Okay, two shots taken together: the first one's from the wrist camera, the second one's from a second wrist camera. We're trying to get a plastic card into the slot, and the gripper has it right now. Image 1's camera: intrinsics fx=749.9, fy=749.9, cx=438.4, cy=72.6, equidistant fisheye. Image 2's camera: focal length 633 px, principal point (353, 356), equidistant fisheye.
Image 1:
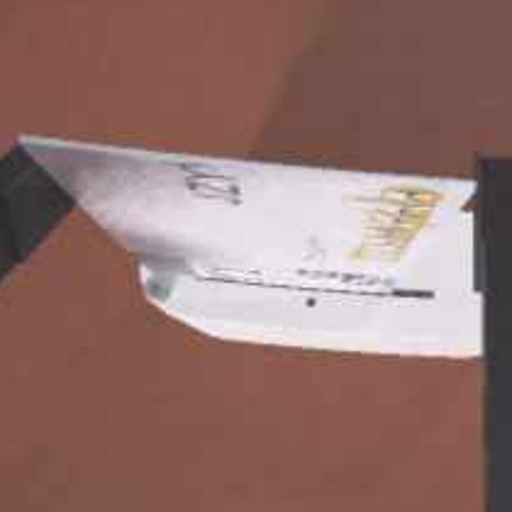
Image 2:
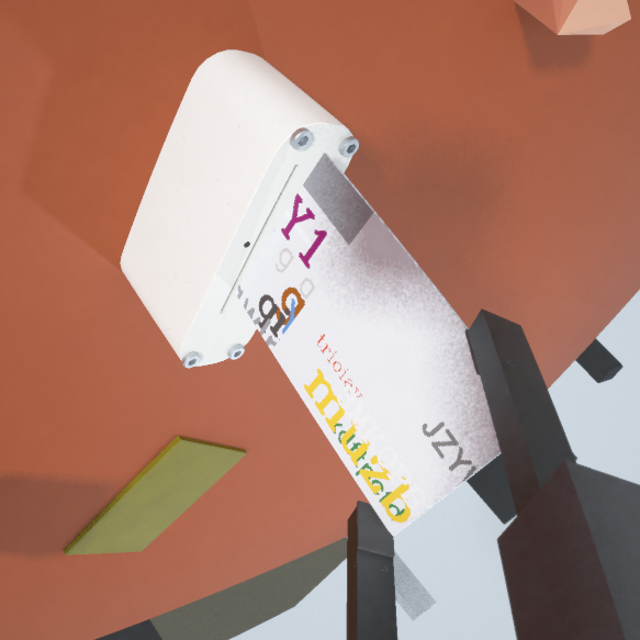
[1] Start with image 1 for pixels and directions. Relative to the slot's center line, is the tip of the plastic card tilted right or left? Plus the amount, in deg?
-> 6.4° left

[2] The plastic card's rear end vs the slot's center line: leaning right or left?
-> Right

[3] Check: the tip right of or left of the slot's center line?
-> Left

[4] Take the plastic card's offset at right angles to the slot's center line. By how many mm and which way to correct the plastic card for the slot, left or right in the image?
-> 9.3 mm right

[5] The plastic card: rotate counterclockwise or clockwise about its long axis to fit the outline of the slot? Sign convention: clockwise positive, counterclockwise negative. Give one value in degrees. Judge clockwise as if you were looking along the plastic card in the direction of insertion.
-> +1.1
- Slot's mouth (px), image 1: (312, 286)
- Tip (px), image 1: (268, 282)
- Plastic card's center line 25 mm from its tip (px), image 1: (263, 262)
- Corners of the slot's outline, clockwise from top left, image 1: (196, 270), (432, 290), (432, 298), (195, 279)
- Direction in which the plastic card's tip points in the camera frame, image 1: [-0.18, 0.42, 0.89]
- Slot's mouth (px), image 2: (256, 244)
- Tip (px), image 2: (276, 226)
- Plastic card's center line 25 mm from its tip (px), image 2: (322, 292)
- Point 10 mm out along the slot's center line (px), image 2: (275, 265)
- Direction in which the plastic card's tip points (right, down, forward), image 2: [-0.54, -0.78, 0.33]
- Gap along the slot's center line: 0.0042 m
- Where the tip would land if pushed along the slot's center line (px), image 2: (268, 218)
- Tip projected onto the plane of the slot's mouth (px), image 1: (271, 285)

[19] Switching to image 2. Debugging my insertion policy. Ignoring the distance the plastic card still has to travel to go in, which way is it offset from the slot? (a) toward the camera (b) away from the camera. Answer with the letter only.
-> a

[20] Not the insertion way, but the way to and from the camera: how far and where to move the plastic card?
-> 5.7 mm farther from the camera

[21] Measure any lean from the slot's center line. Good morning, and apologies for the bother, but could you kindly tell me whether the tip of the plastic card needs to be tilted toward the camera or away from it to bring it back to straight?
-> Away

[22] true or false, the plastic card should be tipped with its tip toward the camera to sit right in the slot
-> false
